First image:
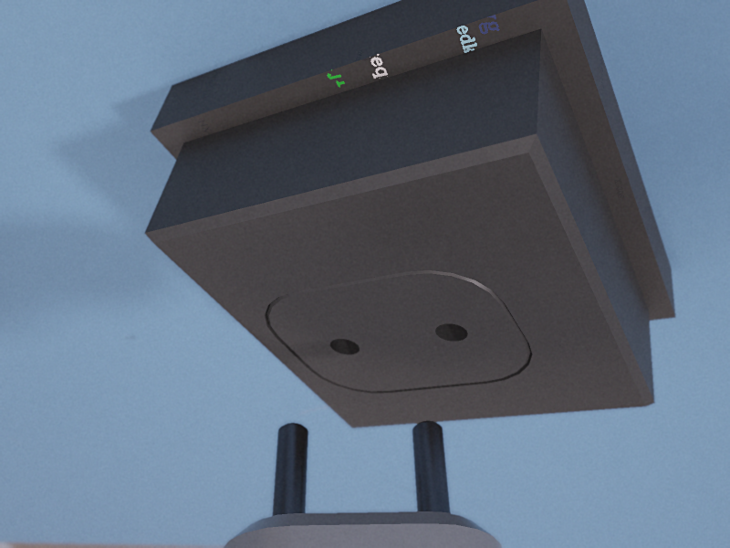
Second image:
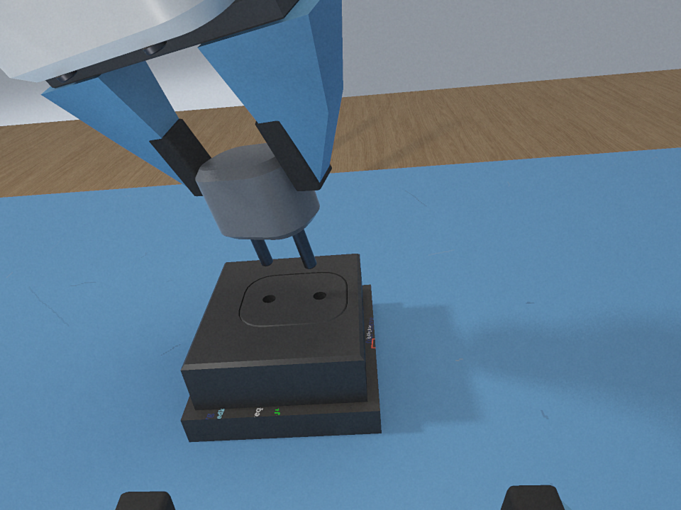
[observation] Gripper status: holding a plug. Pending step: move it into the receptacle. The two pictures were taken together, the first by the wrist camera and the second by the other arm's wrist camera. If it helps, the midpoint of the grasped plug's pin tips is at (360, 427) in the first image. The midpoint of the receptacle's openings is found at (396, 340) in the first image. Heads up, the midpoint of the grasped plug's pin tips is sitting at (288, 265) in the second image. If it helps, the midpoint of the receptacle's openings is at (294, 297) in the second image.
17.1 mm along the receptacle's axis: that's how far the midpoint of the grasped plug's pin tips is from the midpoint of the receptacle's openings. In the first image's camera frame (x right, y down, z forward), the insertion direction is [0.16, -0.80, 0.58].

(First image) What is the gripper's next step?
Swing the plug's back end 10° left and 6° away from the camera, pivoting on its tip. Twist it 28° counterclockwise, as seen from its back end. Shift the plug 3 mm right and 3 mm away from the camera. Then slide it straight in.
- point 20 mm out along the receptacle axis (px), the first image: (376, 458)
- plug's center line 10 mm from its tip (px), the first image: (361, 494)
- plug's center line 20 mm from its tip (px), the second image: (268, 214)
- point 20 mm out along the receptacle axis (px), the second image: (286, 251)
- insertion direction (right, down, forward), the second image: [0.09, 0.85, 0.52]
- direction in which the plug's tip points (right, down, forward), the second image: [0.28, 0.82, 0.49]
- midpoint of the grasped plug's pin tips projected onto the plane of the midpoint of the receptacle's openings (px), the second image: (295, 304)
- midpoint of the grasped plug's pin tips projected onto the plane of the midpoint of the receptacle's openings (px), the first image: (378, 326)
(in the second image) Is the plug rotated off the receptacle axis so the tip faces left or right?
right
